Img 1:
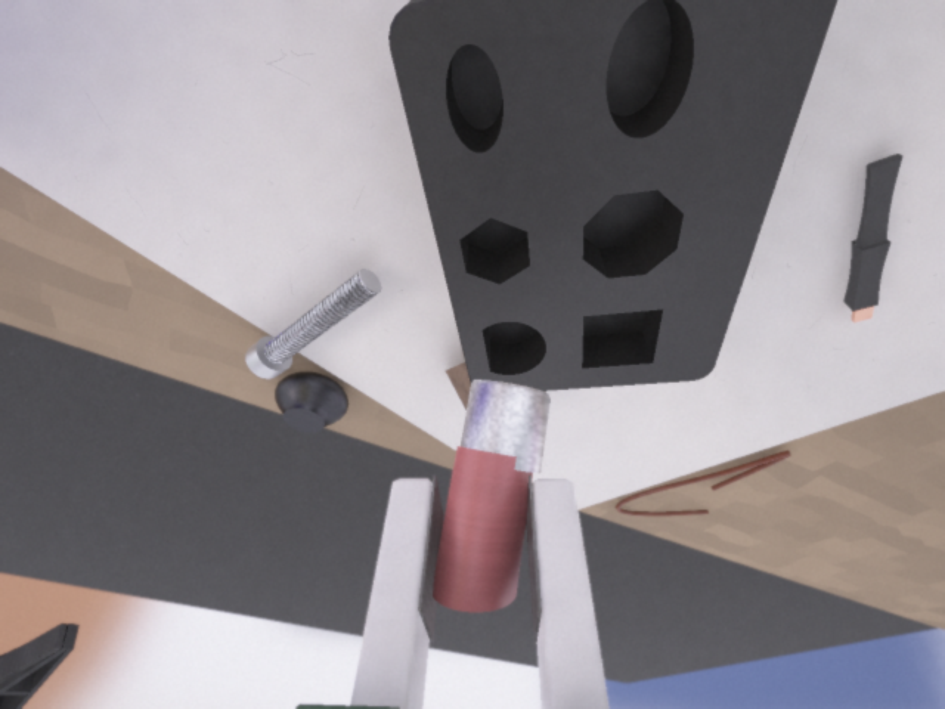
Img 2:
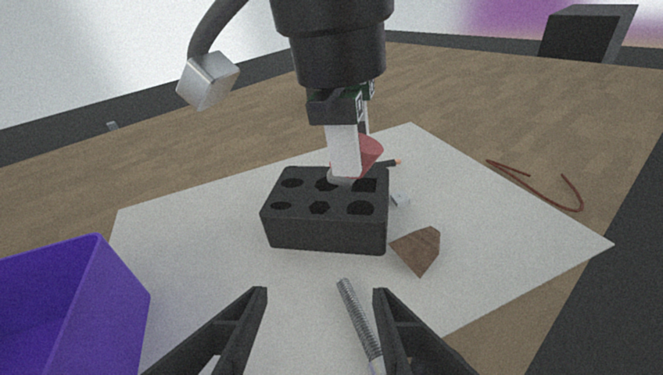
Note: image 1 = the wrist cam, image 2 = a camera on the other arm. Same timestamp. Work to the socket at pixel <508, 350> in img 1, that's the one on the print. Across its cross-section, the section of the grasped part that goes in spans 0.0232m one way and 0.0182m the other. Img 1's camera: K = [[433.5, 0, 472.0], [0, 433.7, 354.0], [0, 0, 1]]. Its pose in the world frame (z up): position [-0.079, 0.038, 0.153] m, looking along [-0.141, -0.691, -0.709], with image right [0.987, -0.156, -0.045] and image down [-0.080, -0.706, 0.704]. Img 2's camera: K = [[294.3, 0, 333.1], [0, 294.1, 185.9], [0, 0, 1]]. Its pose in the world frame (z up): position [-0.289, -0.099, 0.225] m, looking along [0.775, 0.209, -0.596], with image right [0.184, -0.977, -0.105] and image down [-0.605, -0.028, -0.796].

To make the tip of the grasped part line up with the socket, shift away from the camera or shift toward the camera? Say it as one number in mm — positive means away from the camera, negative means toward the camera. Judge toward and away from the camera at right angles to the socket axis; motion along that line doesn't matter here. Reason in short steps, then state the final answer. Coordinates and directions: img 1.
Img 1: tip at (507, 389), socket at (508, 350)
Img 2: tip at (338, 179), socket at (360, 209)
Let g be the gap along the axis, d the offset away from img 1's camera, and s the offset to the right in img 1
s ≈ -0.6 mm
In img 1 it looks 10.4 mm out along the axis: 0.7 g + 0.72 d = 10.4
In img 2 it looks -16.8 mm across the axis (right is positive): 0.97 d + 0.24 s = -16.8
Solving: g = 32.5 mm, d = -17.2 mm
Answer: 17.2
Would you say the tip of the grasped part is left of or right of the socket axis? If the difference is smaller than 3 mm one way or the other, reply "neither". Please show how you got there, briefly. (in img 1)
Tip at (507, 389), socket at (508, 350)
Gap along the axis ≈ 32.6 mm
Pushed straight in, it lands at (506, 311)
Its miss has a component of 1.7 px left
Scale that way ≈ 3.0 px/mm
Offset = 1.7 / 3.0 = 0.6 mm
Answer: neither
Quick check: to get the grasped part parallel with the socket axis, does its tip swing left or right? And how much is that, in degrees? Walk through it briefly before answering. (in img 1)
Tip at (507, 389)
50 mm back along its center line: (475, 590)
If it were straight, that would be at (511, 594)
The difference has a component of 40.6 px left
At about 4.66 px/mm, that's 40.6 / 4.66 = 8.7 mm
Its back end leans asin(8.7 / 50) = 10° that way, so its tip points right
Answer: Left, 10 degrees
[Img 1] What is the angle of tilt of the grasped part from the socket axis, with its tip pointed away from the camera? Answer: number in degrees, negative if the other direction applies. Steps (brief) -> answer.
If it were straight, the grasped part would be seen about 49° from end-on
It's seen about 82° from end-on
Its back end leans 82 - 49 = 33° away from the camera, so its tip points toward the camera
Answer: -33
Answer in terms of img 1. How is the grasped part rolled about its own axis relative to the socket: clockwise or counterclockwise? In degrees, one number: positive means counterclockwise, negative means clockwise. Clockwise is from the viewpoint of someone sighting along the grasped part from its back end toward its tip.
10
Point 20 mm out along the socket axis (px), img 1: (509, 394)
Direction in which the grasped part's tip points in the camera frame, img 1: [0.17, -0.96, 0.20]
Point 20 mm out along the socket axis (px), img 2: (359, 192)
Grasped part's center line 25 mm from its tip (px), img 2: (350, 162)
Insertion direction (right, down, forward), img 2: [0.10, 0.80, 0.60]
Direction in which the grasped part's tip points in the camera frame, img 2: [-0.38, 0.51, 0.77]
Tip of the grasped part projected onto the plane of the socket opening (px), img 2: (342, 207)
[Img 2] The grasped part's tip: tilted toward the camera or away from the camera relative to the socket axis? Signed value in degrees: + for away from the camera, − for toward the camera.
21
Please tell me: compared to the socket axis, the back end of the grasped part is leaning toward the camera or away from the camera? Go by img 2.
Toward
